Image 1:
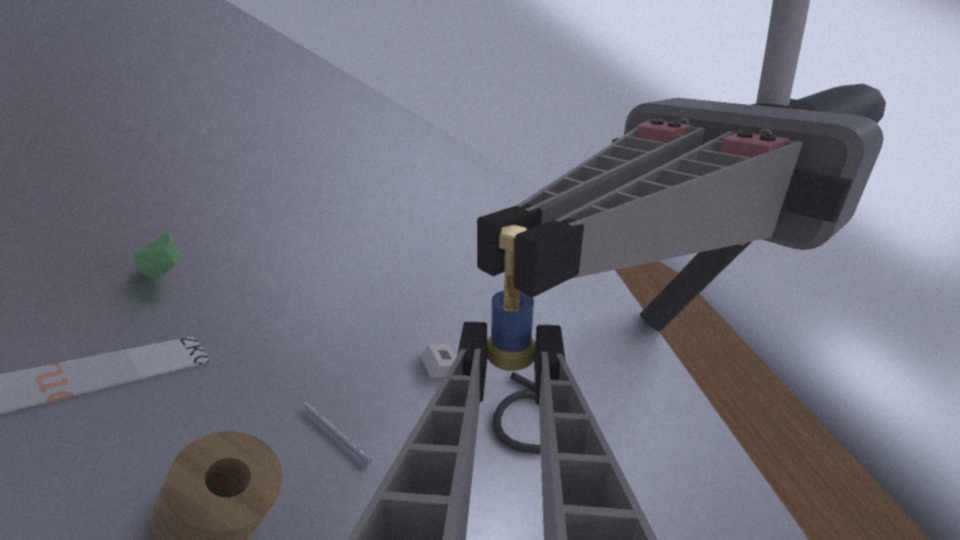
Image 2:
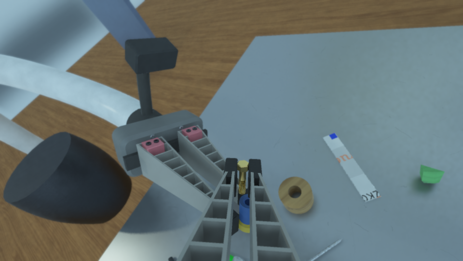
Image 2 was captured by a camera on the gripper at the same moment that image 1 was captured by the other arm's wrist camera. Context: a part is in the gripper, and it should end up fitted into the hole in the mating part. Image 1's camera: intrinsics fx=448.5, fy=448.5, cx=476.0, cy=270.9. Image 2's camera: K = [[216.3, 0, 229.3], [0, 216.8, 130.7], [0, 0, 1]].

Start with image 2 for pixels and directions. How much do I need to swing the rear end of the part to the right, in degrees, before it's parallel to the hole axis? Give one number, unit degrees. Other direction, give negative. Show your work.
Leading end at [242, 192]
20 mm back along its center line: [242, 170]
If it were straight, that would be at [243, 170]
The difference has a component of 0.2 px to the left
At about 1.46 px/mm, that's 0.2 / 1.46 = 0.1 mm
Its rear end leans asin(0.1 / 20) = 0° that way
=> 0
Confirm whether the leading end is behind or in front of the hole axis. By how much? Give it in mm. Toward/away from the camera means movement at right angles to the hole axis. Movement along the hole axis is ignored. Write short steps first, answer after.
Image 2: leading end at [242, 192], hole at [249, 201]
Image 1: leading end at [511, 307], hole at [512, 300]
Let g be the gap along the axis, d the offset away from image 2's camera, and s the offset to the right in image 2
s ≈ -5.5 mm
In image 2 it looks 5.6 mm out along the axis: 0.71 g + 0.7 d + 0.02 s = 5.6
In image 1 it looks -2.3 mm out along the axis: 0.85 g - 0.36 d + 0.37 s = -2.3
Solving: g = 2.2 mm, d = 5.9 mm
=> Behind, 5.9 mm
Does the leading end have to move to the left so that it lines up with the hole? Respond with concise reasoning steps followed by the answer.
Leading end at [242, 192], hole at [249, 201]
Gap along the axis ≈ 2.2 mm
Pushed straight in, it lands at [241, 194]
Its miss has a component of 7.7 px to the left
Scale that way ≈ 1.39 px/mm
Offset = 7.7 / 1.39 = 5.5 mm
=> No
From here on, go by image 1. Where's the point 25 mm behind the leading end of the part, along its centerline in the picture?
[513, 232]
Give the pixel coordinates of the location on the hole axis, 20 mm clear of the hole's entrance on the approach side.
[514, 243]
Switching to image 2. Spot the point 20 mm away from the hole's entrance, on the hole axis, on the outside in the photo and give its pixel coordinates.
[250, 178]
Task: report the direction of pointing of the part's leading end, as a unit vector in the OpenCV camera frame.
[0.00, 0.89, 0.45]
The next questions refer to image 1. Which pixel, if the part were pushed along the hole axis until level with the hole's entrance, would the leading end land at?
[511, 313]
